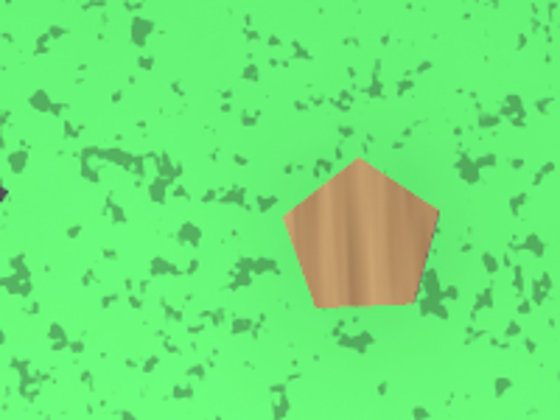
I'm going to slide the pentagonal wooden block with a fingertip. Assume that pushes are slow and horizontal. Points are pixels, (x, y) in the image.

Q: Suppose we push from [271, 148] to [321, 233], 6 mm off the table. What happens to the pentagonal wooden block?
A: It slides, and turns counterclockwise by about 20° (seen from above).

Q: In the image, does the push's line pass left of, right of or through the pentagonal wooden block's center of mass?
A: Left of it

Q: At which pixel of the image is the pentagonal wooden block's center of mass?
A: [364, 240]

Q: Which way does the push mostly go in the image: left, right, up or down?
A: down
